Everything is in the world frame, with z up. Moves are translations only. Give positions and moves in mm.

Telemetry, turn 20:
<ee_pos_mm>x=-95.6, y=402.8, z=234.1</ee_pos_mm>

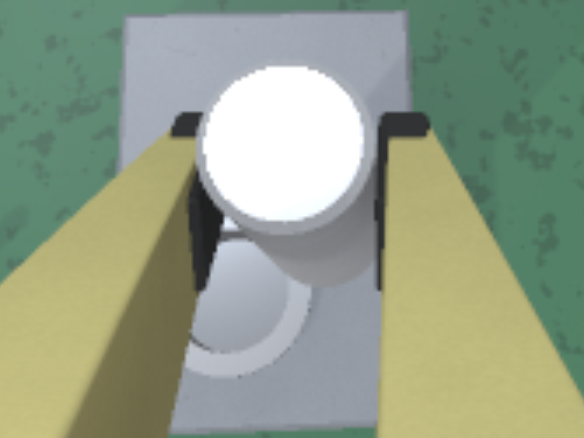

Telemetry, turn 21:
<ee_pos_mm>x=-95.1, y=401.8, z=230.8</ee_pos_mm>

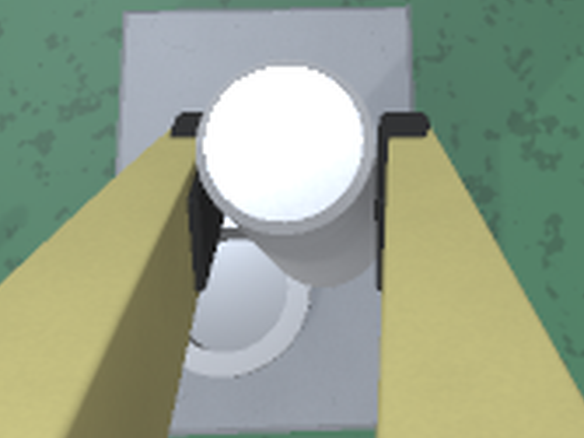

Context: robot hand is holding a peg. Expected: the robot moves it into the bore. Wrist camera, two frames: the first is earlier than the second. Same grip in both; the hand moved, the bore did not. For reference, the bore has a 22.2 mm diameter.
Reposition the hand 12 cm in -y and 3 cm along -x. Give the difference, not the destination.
x=-30.0, y=-120.0, z=0.0
